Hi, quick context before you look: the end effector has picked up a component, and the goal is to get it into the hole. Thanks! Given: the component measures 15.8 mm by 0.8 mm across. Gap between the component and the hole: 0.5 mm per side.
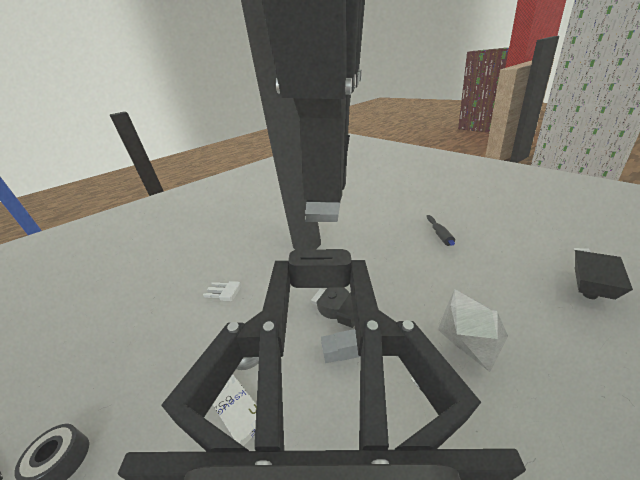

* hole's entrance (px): [316, 258]
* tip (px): [321, 221]
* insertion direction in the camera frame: [0.01, 0.84, 0.54]
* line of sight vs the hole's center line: 53.6°
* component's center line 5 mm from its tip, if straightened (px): [321, 212]
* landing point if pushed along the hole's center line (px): [321, 263]
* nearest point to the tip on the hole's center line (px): [315, 216]
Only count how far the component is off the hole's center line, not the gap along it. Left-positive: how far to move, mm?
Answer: 2.7 mm
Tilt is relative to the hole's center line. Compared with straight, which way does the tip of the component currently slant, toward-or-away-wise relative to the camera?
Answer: Toward the camera
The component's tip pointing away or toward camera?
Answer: toward
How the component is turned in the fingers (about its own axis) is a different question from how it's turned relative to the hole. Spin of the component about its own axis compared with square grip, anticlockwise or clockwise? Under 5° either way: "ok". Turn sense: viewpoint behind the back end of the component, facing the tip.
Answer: anticlockwise
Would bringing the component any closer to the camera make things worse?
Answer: Yes
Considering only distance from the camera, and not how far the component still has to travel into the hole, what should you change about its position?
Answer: Move it farther from the camera
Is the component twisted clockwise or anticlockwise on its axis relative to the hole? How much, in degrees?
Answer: anticlockwise, 9.6°
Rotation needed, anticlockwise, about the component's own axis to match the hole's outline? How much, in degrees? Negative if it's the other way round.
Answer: -9.6
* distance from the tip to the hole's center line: 5.9 mm
